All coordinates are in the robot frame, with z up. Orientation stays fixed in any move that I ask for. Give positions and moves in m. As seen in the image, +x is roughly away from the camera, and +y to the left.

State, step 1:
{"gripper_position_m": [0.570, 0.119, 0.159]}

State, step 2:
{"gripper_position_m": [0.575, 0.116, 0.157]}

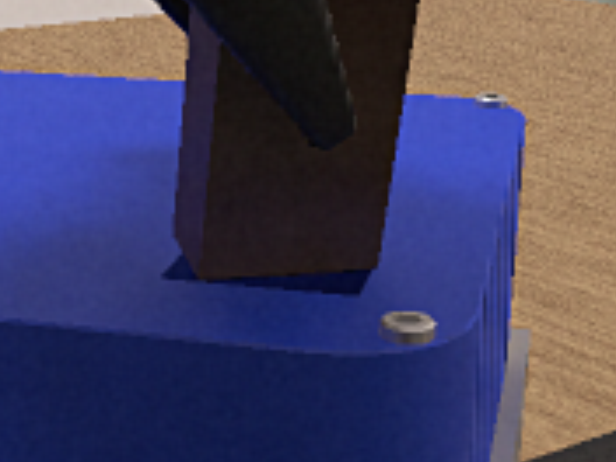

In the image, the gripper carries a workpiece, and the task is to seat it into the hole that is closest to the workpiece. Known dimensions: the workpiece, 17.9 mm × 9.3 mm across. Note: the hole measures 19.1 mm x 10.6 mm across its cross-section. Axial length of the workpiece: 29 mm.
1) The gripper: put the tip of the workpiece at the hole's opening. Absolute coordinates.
[0.574, 0.116, 0.156]
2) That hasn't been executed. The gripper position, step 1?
[0.570, 0.119, 0.159]
